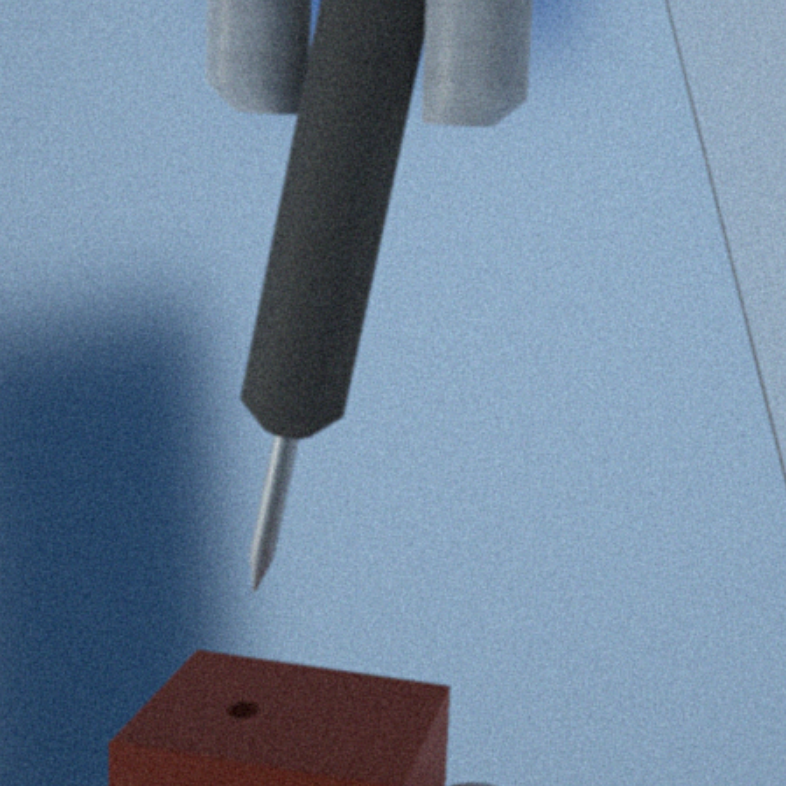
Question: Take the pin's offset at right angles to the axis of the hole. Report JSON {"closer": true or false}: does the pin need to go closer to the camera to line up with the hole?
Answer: {"closer": true}
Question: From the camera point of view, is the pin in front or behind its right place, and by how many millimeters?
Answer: Behind, 0.7 mm
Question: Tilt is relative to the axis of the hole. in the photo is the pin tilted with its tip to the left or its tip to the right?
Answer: left
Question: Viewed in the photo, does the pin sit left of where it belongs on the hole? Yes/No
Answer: No
